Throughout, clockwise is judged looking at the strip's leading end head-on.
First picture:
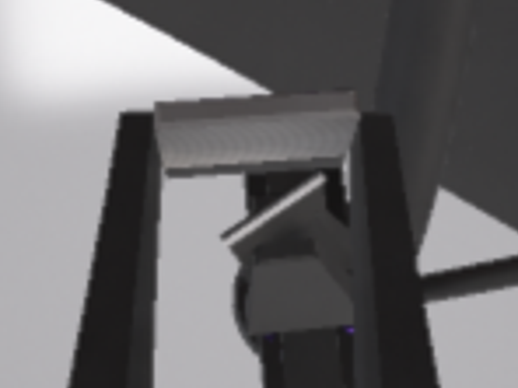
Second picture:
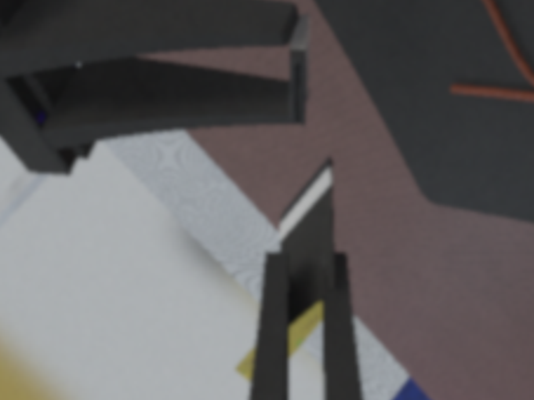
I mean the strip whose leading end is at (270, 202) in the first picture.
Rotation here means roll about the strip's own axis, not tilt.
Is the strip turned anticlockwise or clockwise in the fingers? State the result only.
anticlockwise

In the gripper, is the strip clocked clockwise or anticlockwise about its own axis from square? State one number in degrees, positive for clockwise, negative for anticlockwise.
-29
